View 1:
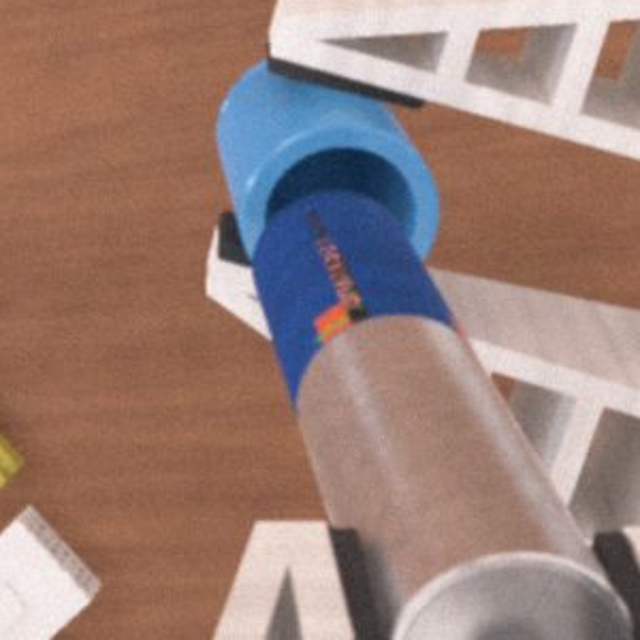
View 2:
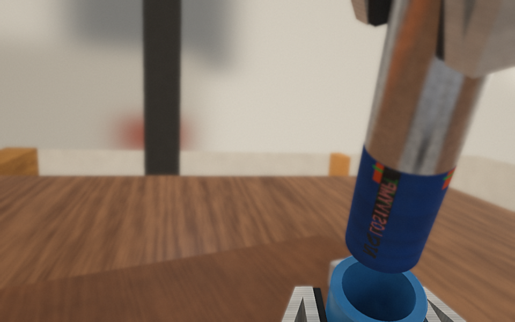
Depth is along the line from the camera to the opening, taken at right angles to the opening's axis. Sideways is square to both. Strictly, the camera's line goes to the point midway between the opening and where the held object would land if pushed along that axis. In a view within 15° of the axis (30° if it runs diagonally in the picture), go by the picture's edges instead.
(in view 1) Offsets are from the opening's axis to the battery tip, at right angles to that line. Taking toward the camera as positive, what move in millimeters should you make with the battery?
-1.2 mm

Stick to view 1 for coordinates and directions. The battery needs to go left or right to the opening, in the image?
Right
